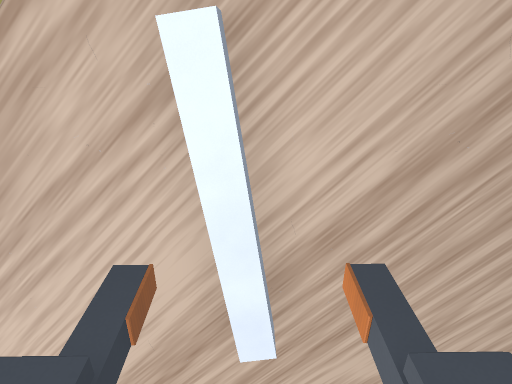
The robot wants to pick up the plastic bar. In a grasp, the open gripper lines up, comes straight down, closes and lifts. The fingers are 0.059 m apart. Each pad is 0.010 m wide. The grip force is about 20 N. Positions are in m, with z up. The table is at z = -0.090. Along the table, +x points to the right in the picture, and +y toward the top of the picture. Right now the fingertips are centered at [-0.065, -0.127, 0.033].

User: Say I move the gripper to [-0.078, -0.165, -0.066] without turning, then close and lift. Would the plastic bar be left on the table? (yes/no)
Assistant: no

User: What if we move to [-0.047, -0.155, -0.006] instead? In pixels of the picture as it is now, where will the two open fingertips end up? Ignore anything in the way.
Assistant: [225, 268] and [353, 267]

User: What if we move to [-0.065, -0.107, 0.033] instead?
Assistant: [145, 219] and [351, 219]

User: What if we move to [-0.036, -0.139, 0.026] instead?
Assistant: [249, 290] and [418, 289]

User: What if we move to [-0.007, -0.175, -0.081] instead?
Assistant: [292, 222] and [377, 222]

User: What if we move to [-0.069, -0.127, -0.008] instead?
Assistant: [170, 212] and [309, 212]

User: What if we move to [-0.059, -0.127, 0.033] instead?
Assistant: [174, 275] and [362, 274]
